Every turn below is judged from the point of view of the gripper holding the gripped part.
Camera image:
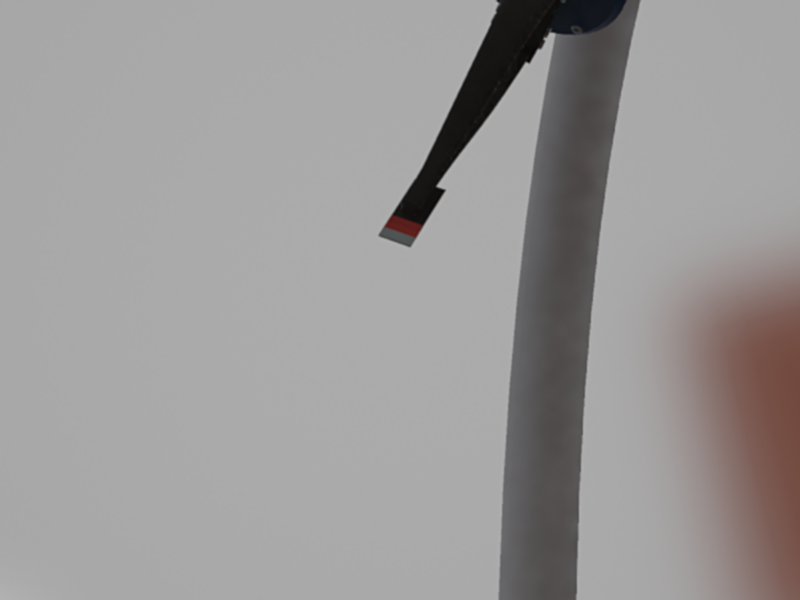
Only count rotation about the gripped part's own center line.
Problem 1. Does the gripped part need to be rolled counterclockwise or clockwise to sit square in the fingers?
Counterclockwise

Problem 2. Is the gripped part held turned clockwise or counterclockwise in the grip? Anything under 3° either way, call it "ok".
Clockwise
